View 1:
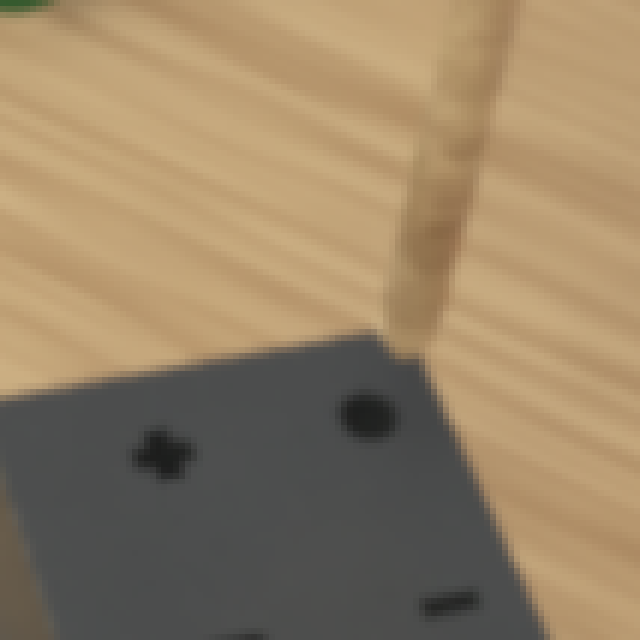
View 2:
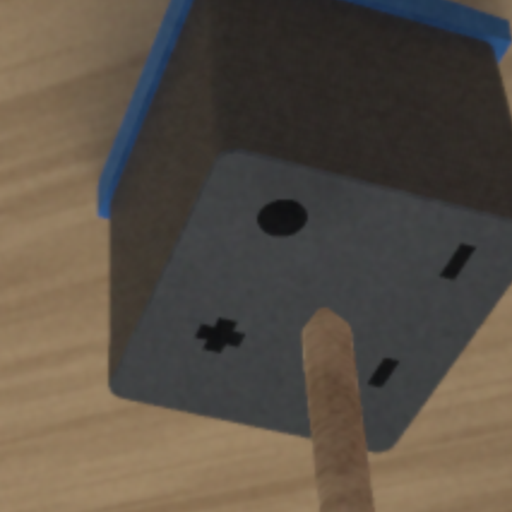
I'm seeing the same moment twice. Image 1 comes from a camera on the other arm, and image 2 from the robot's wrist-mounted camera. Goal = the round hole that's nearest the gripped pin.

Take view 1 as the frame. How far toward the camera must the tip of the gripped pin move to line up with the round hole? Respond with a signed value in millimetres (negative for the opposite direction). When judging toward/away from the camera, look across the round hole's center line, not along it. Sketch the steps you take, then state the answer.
View 1: tip at (401, 352), round hole at (368, 416)
View 2: tip at (323, 312), round hole at (282, 218)
Let g be the gap along the axis, d the offset away from view 1's camera, and s the offset to the right in view 1
s ≈ 1.7 mm
In view 1 it looks 6.5 mm out along the axis: 0.66 g + 0.75 d = 6.5
In view 2 it looks 11.4 mm out along the axis: 0.67 g - 0.62 d - 0.41 s = 11.4
Solving: g = 14.4 mm, d = -4.0 mm
=> -4.0
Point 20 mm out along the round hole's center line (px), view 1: (401, 276)
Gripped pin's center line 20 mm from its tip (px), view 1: (438, 197)
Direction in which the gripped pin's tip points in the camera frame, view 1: [-0.07, 0.52, 0.85]
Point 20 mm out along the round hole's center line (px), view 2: (294, 335)
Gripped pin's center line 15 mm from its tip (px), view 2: (334, 408)
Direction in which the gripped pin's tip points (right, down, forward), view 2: [0.01, -0.77, 0.63]
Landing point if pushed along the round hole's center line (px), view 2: (313, 229)
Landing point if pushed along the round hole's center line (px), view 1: (378, 450)

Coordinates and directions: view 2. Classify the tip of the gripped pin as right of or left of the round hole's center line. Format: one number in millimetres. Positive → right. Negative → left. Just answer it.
3.6

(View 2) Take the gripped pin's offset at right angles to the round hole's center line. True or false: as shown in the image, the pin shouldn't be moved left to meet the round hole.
False
